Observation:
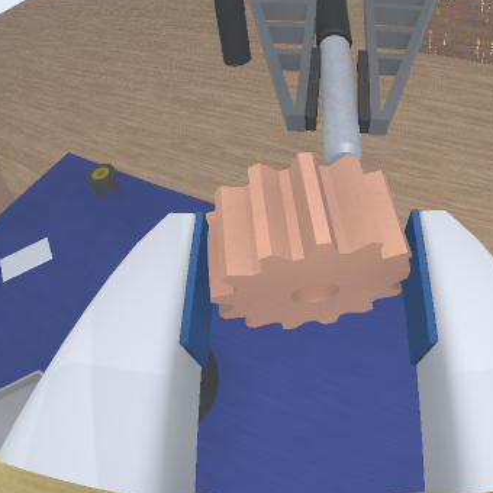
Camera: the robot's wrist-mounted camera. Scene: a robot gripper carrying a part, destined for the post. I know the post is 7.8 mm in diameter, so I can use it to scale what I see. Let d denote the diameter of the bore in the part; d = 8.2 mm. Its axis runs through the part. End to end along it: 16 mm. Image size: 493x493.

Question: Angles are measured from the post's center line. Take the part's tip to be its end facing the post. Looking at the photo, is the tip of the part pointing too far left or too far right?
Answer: It's pointing too far left.
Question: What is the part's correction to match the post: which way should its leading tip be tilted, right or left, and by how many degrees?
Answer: Right, 9.1 degrees
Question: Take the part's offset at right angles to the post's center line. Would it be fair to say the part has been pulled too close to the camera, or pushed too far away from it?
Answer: pulled
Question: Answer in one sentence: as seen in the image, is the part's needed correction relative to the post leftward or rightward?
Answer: Its needed correction is rightward.
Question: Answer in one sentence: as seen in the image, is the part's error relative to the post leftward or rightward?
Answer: Its error is leftward.
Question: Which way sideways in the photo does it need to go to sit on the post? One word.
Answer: right
